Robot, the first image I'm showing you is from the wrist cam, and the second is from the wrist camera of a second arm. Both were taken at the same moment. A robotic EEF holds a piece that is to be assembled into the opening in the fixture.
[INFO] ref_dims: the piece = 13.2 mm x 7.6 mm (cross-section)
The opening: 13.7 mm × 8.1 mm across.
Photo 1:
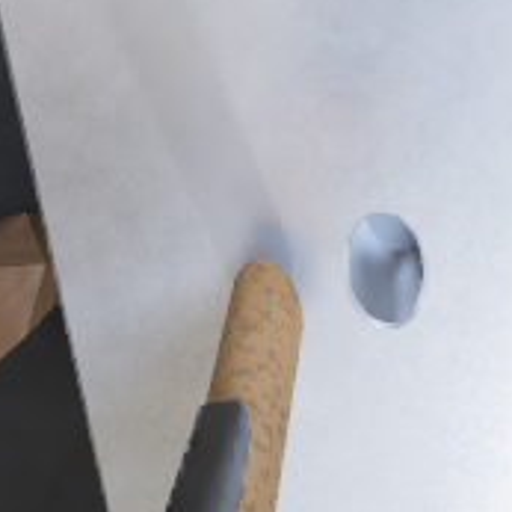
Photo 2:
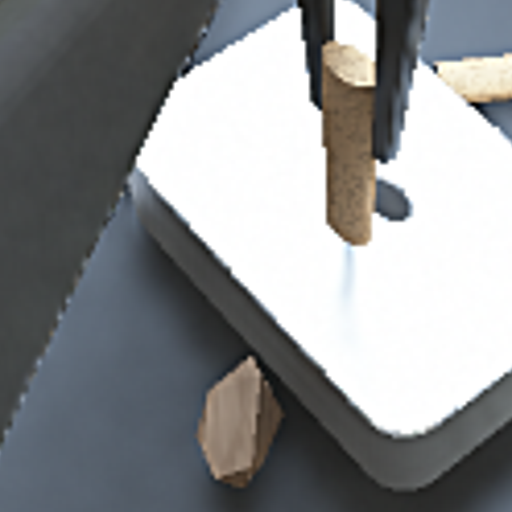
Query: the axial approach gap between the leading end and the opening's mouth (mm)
4.6 mm
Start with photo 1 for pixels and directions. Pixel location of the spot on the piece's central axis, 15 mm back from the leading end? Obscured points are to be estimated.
(252, 390)
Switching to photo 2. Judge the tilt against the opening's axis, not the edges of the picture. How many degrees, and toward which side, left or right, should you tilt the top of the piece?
2 degrees, left
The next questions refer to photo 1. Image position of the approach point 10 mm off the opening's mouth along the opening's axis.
(377, 320)
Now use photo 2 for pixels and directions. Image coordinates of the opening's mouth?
(387, 199)
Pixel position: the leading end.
(348, 224)
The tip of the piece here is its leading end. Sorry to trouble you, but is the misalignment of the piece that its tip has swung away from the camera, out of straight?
No
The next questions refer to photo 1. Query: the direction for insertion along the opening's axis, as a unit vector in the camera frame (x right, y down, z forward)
[0.14, -0.60, 0.79]
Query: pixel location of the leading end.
(267, 312)
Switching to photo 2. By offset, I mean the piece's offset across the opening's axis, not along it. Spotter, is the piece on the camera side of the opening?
Yes
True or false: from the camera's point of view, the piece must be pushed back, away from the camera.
True
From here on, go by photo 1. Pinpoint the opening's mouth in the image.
(385, 271)
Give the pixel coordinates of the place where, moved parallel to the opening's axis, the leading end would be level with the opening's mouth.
(273, 290)
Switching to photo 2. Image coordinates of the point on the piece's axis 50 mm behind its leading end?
(350, 74)
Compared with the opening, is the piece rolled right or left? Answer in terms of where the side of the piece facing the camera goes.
Right
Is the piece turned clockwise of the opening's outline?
No.
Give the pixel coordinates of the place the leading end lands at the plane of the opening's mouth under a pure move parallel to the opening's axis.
(349, 236)
